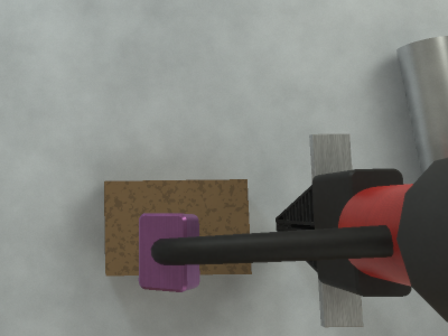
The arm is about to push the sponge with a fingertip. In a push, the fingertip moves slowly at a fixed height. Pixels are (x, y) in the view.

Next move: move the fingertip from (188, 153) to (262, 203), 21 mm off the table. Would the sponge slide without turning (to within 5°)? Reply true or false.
false
